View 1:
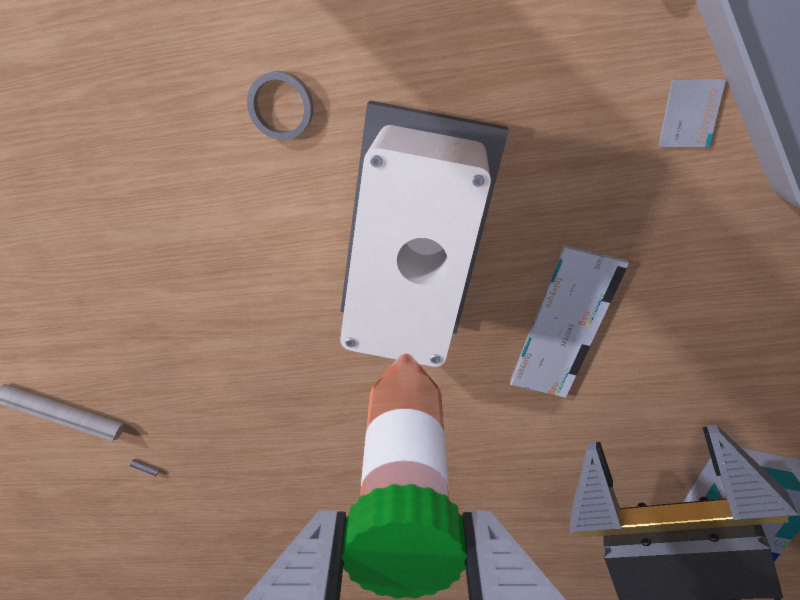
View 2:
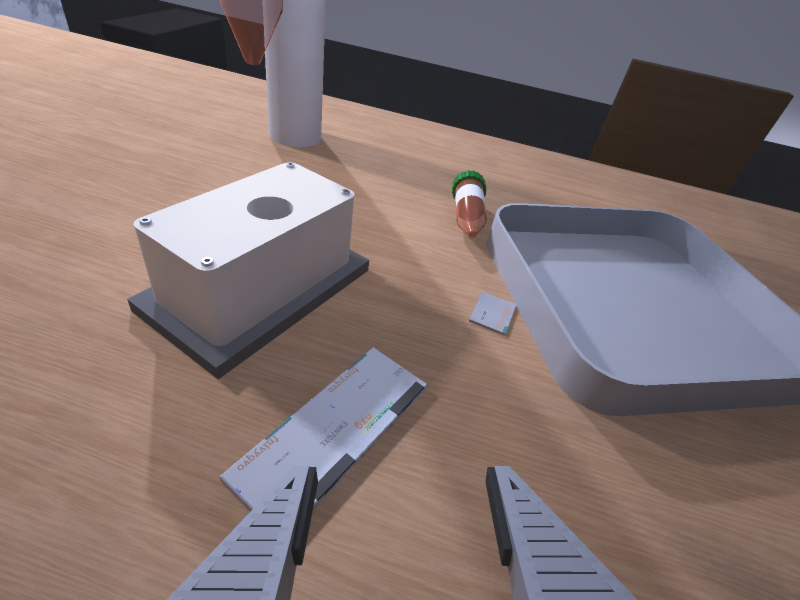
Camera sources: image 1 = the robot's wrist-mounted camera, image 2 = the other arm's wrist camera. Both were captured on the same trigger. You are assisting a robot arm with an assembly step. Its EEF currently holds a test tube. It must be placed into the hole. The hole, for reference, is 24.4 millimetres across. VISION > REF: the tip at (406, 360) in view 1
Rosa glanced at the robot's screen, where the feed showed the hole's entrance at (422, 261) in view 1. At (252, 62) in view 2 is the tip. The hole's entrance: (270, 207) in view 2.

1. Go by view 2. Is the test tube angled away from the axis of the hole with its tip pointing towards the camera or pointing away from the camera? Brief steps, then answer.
If it were straight, the test tube would be seen about 75° from end-on
It's seen about 71° from end-on
Its back end leans 75 - 71 = 4° towards the camera, so its tip points away from the camera
So: away

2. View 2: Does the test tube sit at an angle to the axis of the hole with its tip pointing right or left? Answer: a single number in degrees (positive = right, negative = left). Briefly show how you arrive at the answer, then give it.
Tip at (252, 62)
10 mm back along its center line: (252, 36)
If it were straight, that would be at (251, 36)
The difference has a component of 1.2 px right
At about 2.56 px/mm, that's 1.2 / 2.56 = 0.5 mm
Its back end leans asin(0.5 / 10) = 3° that way, so its tip points left
So: -3

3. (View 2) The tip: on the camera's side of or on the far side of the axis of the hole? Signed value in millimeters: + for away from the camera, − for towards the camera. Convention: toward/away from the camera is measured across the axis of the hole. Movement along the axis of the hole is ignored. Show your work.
View 2: tip at (252, 62), hole at (270, 207)
View 1: tip at (406, 360), hole at (422, 261)
Let g be the gap along the axis, d the offset away from view 2's camera, and s the offset to the right in view 2
s ≈ -4.3 mm
In view 2 it looks 61.1 mm out along the axis: 0.86 g + 0.51 d + 0.01 s = 61.1
In view 1 it looks 36.1 mm out along the axis: 0.42 g - 0.63 d - 0.65 s = 36.1
Solving: g = 73.4 mm, d = -3.9 mm
So: -3.9

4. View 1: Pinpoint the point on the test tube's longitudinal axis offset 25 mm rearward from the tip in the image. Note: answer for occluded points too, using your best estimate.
(405, 406)

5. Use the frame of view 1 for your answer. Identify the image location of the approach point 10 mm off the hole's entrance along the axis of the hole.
(420, 270)

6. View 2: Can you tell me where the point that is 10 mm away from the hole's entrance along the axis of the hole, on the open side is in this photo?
(269, 191)

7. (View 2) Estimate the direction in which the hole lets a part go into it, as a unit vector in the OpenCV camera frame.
[-0.14, 0.75, 0.65]

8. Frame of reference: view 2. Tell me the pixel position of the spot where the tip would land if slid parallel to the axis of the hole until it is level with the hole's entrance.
(262, 211)

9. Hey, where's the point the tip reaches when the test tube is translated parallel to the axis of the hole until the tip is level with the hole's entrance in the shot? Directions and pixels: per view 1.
(419, 272)

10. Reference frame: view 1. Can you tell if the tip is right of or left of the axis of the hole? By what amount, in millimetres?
0.4 mm left
